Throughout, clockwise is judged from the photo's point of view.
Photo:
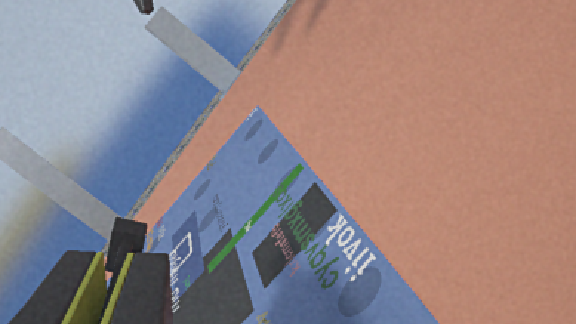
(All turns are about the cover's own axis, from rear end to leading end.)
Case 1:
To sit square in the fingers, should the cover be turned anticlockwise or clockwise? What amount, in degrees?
anticlockwise, 14.9°
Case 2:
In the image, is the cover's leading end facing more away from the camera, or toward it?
away
